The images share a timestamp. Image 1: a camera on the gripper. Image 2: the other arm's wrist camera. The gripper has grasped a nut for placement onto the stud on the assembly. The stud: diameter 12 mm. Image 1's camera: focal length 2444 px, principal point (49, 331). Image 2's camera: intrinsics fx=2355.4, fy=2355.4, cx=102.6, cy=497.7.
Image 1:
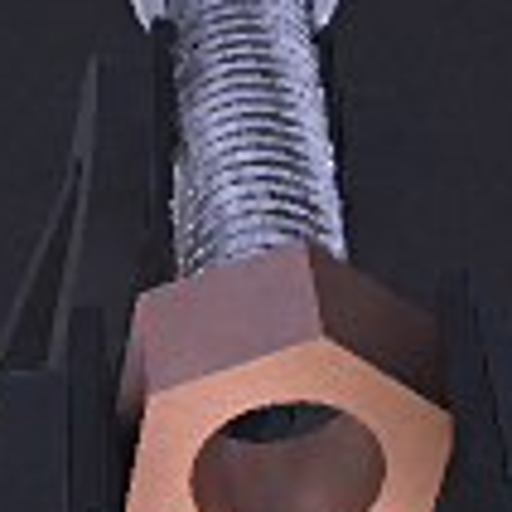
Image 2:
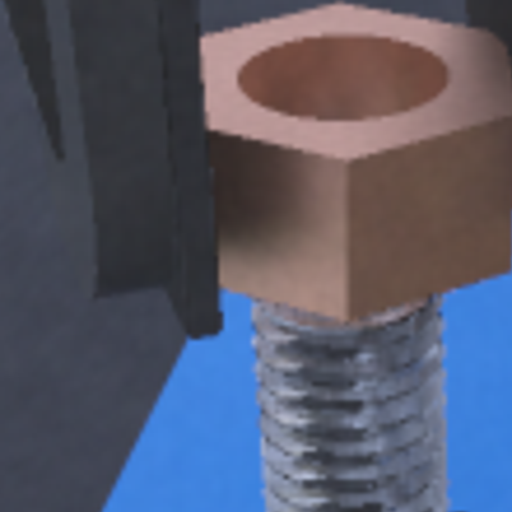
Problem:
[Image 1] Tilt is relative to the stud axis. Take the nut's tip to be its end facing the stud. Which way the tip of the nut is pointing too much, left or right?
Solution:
It points too much to the left.

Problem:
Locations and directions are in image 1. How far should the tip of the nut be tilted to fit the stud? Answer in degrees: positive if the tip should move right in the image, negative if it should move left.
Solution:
+3°

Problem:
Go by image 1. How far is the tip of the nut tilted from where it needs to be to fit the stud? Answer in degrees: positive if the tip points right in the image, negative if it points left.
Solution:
-3°
